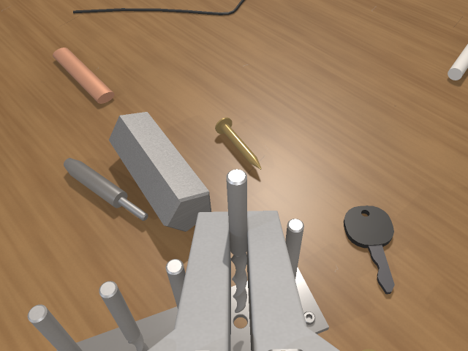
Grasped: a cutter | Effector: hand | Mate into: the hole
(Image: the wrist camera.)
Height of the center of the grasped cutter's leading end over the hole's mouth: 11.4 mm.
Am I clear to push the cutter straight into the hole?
Yes. It's lined up and straight, so push it straight in.

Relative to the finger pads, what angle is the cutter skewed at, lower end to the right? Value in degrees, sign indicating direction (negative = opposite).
0

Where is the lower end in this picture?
(240, 308)

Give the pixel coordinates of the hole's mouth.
(240, 321)

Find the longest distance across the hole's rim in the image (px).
14 px

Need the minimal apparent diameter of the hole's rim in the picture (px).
14 px

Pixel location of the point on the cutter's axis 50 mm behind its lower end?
(238, 228)

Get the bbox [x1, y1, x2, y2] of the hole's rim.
[233, 314, 247, 328]

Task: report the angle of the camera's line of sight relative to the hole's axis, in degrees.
22°

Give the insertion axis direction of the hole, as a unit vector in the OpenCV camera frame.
[0.03, 0.65, 0.76]

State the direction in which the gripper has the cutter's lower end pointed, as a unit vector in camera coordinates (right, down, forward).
[0.02, 0.65, 0.76]

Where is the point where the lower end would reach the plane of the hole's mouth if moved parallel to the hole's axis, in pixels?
(240, 321)
